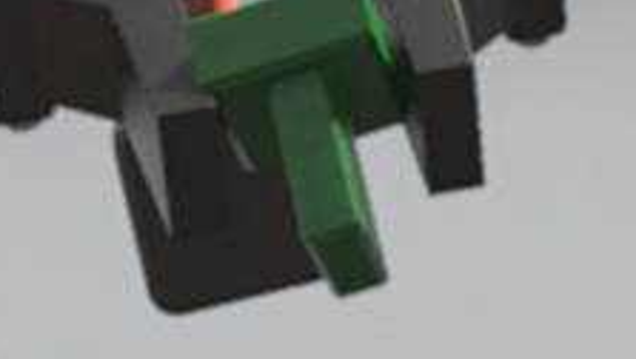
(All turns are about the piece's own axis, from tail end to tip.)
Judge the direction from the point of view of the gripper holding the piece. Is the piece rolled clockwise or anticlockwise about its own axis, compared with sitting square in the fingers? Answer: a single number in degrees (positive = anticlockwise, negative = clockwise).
-14
